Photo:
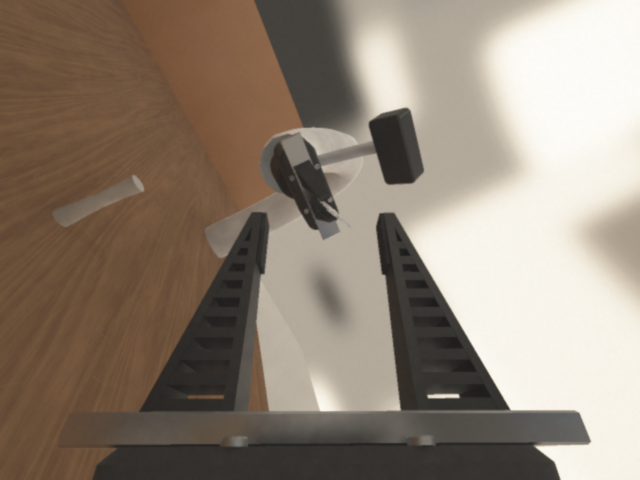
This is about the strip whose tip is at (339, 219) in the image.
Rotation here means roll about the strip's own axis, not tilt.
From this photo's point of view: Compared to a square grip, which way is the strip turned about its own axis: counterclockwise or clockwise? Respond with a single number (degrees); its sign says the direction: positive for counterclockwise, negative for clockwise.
28
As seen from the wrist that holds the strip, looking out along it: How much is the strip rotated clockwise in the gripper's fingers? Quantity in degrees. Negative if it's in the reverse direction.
28
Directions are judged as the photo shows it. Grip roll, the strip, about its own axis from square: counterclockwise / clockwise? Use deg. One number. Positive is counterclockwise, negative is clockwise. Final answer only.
28
